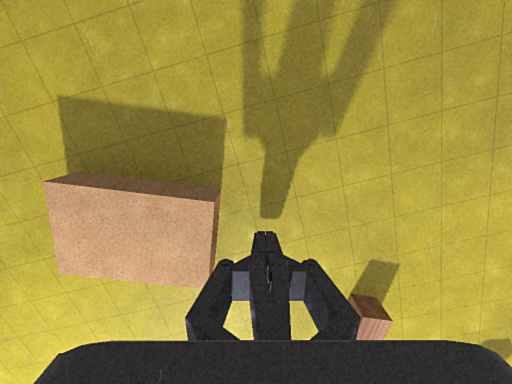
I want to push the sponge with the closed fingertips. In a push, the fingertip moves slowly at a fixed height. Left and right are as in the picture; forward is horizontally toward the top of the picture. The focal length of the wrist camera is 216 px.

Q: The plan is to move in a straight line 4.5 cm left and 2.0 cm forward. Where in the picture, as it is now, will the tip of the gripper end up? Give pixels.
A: (194, 216)

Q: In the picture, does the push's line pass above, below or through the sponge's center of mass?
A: Above it

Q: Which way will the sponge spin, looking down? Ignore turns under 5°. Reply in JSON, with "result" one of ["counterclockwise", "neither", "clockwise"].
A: {"result": "counterclockwise"}

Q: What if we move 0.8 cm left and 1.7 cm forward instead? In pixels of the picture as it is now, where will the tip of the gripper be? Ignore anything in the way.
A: (252, 221)

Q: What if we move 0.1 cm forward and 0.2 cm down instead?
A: (264, 242)
